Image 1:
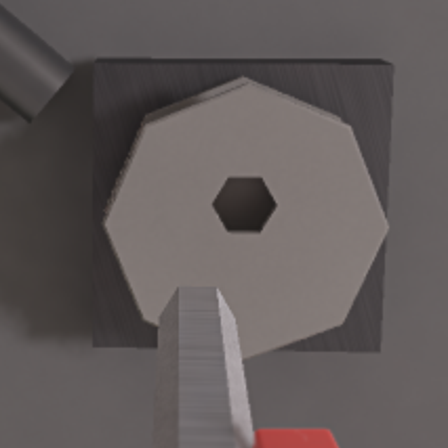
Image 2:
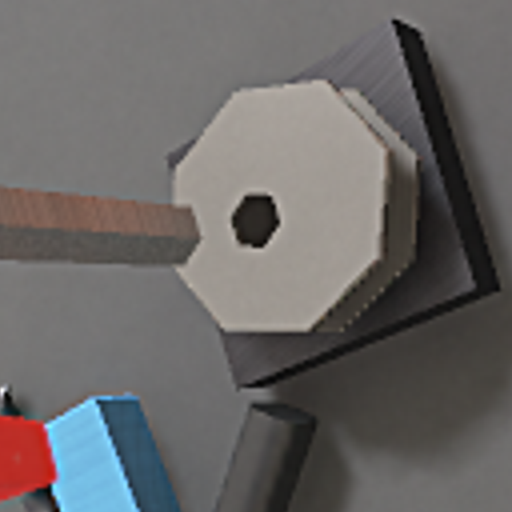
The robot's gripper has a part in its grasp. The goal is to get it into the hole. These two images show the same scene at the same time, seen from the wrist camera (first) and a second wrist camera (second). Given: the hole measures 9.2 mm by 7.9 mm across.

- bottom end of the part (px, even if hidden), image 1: (196, 317)
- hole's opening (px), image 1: (244, 205)
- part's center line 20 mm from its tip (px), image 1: (199, 370)
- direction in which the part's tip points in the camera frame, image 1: [0.09, -0.19, 0.98]
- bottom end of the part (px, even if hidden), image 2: (176, 235)
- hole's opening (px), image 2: (255, 220)
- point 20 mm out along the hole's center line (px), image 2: (185, 211)
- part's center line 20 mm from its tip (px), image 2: (83, 229)
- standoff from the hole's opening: 36 mm
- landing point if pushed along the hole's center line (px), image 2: (305, 248)
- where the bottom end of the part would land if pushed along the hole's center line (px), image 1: (188, 250)
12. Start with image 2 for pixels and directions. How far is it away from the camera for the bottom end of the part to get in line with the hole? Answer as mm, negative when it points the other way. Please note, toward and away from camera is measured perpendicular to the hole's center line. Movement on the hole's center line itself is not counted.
10
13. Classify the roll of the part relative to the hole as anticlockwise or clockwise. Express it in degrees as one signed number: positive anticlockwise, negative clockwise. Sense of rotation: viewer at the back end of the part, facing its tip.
0
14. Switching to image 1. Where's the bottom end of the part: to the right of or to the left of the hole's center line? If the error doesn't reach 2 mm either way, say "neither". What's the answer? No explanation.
left
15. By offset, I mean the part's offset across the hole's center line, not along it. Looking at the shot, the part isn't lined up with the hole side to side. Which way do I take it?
Right
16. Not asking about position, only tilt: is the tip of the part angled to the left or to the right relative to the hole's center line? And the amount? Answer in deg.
1° right
